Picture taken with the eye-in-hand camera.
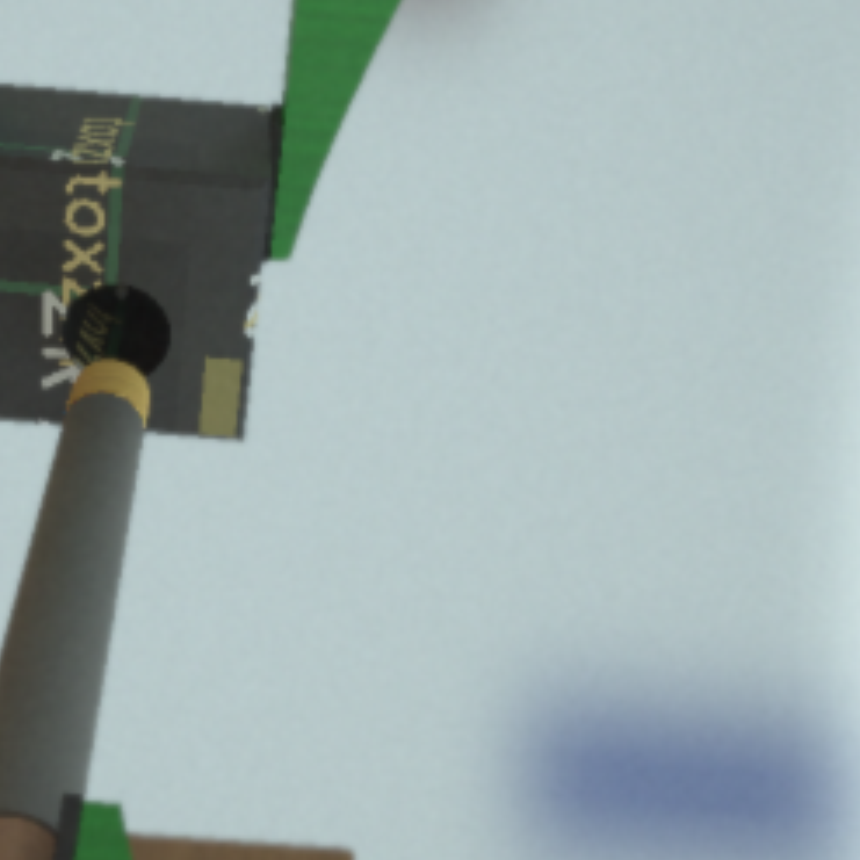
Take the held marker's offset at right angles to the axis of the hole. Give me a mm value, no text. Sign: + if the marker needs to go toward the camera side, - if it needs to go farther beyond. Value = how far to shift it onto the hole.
7
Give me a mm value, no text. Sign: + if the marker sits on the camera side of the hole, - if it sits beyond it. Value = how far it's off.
-7
